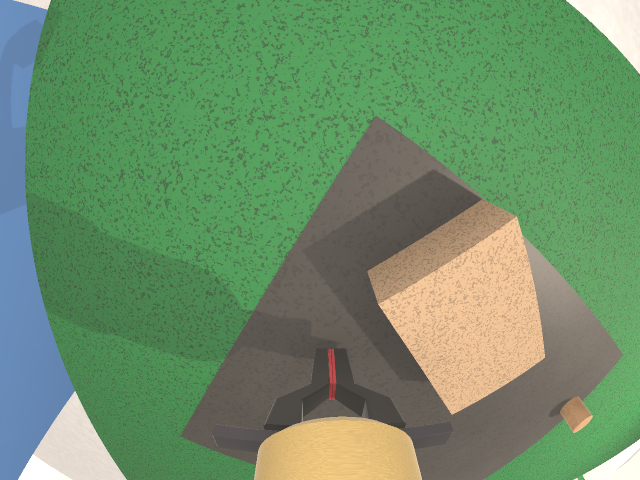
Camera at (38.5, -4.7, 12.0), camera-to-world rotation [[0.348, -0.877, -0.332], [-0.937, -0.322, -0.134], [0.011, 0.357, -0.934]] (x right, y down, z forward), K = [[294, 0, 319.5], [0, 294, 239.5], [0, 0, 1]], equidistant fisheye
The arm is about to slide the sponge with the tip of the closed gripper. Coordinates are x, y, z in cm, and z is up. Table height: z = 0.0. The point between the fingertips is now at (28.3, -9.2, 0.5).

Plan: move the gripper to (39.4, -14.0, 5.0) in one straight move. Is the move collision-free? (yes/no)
no

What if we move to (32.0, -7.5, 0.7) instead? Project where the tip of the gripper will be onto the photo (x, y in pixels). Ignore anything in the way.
(325, 296)

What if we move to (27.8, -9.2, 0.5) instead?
(326, 364)

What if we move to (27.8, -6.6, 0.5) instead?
(280, 352)
